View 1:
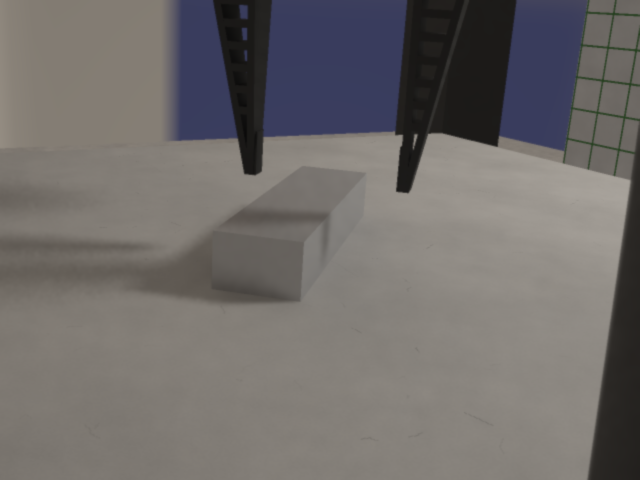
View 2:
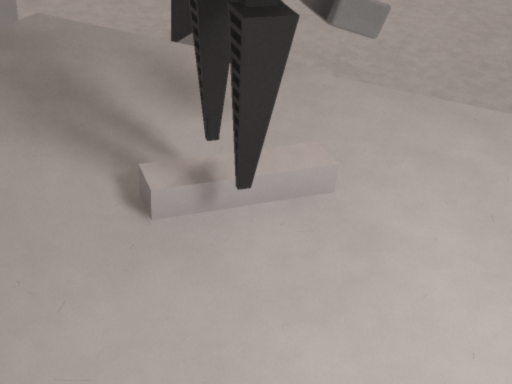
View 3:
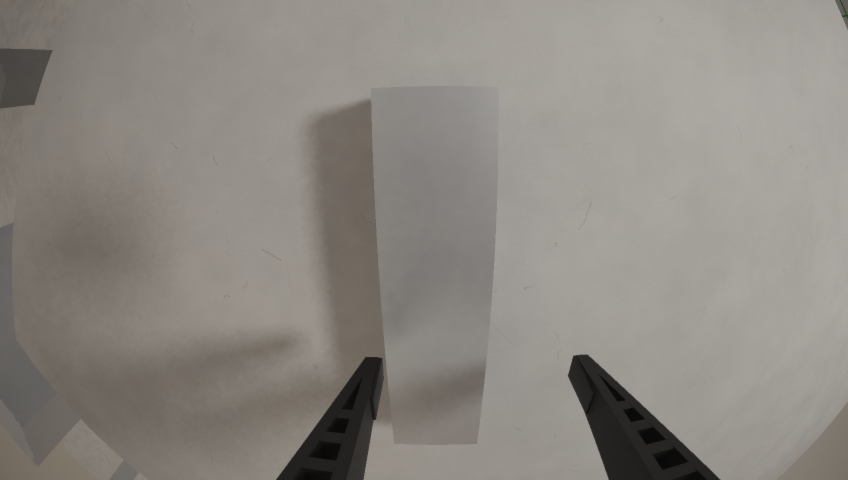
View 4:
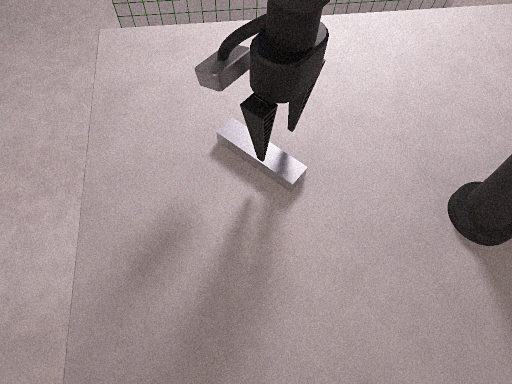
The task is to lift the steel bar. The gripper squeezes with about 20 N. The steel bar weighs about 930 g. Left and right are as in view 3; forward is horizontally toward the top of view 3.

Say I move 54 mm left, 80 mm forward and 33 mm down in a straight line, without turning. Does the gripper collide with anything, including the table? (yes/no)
yes
